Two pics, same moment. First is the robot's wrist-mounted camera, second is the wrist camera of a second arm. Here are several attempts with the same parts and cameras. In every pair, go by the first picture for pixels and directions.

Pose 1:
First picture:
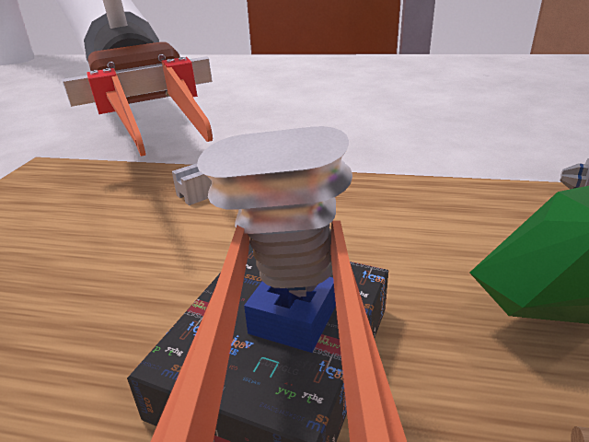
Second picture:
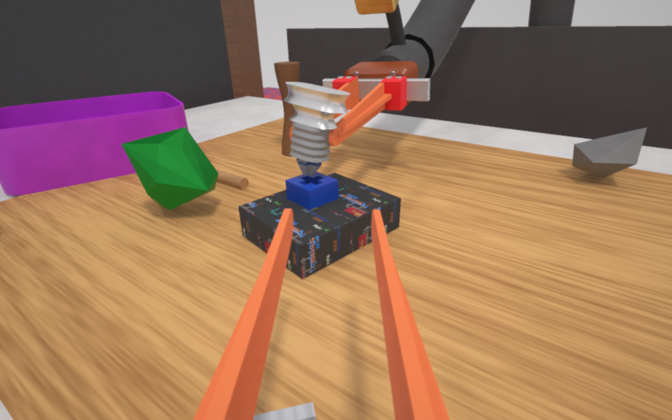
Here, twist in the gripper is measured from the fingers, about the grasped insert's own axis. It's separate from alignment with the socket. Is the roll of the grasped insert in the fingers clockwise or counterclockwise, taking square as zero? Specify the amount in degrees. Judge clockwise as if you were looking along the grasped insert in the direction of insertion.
Clockwise, 4 degrees

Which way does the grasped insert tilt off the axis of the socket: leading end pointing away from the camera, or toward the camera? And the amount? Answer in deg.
Away, 6 degrees

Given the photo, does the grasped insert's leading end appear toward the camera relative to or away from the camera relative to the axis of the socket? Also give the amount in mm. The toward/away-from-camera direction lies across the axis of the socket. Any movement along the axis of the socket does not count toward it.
Toward, 2 mm
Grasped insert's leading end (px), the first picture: [303, 289]
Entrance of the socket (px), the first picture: [291, 291]
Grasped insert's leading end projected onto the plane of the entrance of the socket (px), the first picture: [303, 295]

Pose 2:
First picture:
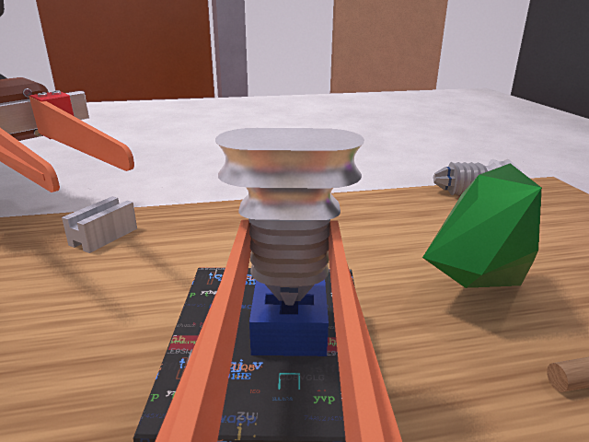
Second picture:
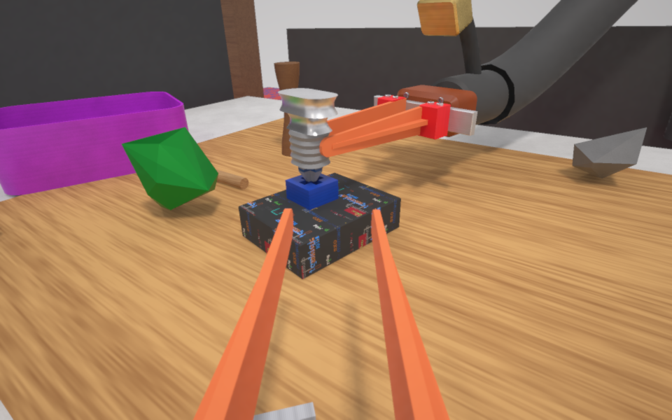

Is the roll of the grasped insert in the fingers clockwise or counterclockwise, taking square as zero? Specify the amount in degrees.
0 degrees

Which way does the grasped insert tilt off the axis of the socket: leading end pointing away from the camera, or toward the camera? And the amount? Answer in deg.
0 degrees

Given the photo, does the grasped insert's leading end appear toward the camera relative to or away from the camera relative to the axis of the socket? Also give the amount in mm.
0 mm
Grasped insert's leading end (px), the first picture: [289, 298]
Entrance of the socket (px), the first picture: [289, 299]
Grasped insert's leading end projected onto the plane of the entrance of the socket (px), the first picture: [289, 299]
